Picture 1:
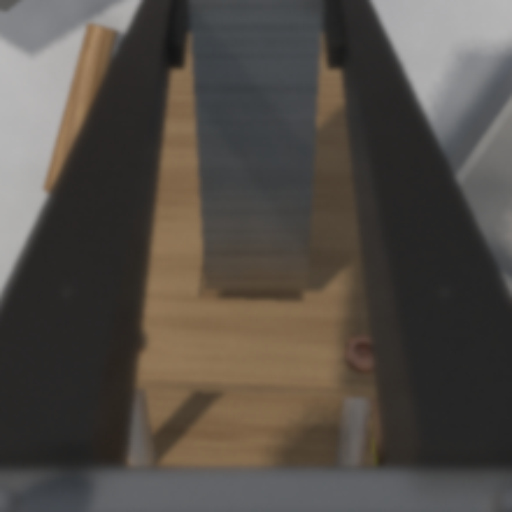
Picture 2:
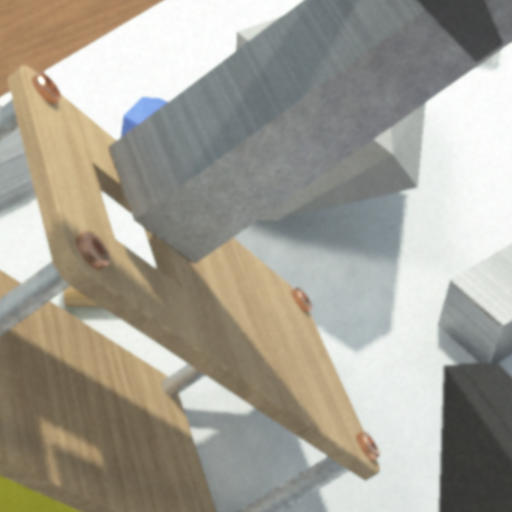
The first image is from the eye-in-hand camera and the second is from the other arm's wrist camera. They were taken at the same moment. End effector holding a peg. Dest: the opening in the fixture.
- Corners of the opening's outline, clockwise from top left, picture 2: (91, 161), (155, 211), (181, 287), (115, 238)
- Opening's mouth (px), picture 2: (136, 224)
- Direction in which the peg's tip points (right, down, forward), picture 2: [-0.78, 0.57, 0.27]
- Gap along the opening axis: 4.4 mm
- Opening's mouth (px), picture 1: (253, 255)
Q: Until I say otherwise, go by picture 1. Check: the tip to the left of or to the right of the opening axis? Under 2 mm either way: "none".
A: none
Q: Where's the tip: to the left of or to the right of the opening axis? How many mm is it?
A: Right, 0.4 mm
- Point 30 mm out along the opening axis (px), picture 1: (253, 145)
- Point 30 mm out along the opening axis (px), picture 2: (269, 127)
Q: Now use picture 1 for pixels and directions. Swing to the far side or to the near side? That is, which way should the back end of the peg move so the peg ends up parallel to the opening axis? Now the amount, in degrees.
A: 0°
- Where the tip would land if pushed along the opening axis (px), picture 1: (255, 264)
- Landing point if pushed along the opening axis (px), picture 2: (130, 220)
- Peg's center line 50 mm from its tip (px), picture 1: (255, 42)
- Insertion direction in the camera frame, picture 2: [-0.78, 0.57, 0.27]
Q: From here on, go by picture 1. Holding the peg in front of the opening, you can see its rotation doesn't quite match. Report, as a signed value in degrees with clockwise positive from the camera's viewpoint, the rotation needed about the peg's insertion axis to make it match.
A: +3 degrees
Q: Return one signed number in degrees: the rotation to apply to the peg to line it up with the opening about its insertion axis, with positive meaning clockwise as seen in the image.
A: 3
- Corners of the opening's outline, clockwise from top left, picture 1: (208, 214), (304, 217), (304, 301), (198, 297)
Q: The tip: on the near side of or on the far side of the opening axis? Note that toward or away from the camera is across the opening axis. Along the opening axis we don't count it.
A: Near side
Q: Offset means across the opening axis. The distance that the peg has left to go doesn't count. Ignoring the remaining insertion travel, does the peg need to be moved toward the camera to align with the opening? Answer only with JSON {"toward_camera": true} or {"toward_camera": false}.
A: {"toward_camera": false}
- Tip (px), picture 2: (149, 207)
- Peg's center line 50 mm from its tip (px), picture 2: (382, 38)
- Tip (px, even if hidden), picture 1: (255, 250)
